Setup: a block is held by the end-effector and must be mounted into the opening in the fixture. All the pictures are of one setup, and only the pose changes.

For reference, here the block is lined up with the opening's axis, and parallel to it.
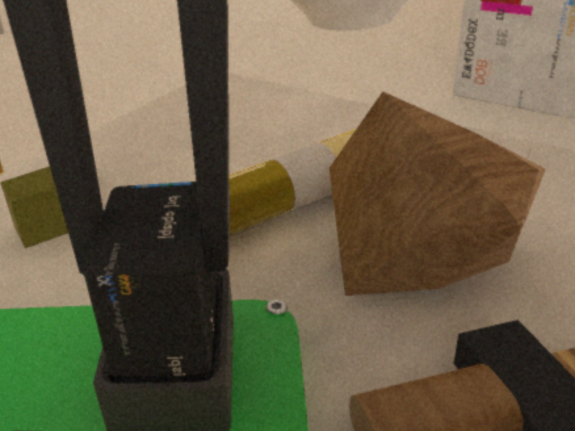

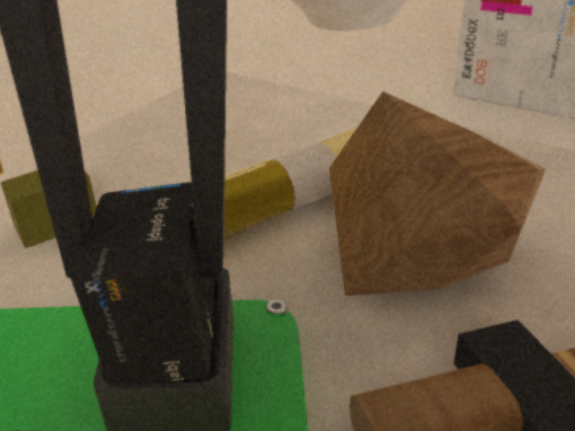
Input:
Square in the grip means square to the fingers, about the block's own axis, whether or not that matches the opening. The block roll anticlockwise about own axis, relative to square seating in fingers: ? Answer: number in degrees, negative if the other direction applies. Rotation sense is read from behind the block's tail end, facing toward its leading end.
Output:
0.0
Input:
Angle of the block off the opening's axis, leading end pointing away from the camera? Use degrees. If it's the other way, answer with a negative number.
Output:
-1.5
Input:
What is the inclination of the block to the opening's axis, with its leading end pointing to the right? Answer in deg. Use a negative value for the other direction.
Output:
3.6

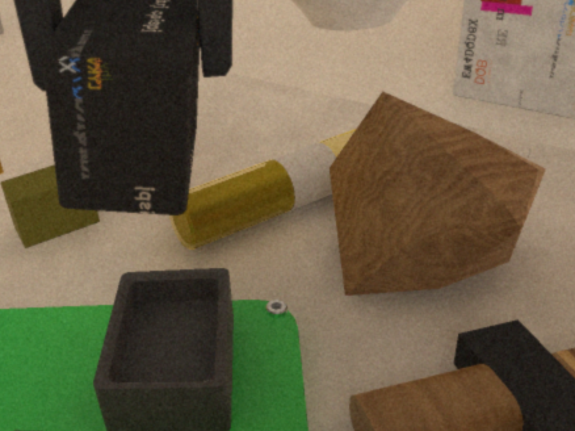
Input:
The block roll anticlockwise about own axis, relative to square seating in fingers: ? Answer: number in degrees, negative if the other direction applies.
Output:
-5.7
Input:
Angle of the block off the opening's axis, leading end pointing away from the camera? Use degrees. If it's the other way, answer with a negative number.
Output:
5.0
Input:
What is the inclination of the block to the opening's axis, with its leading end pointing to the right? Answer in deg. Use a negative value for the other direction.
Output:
-7.4
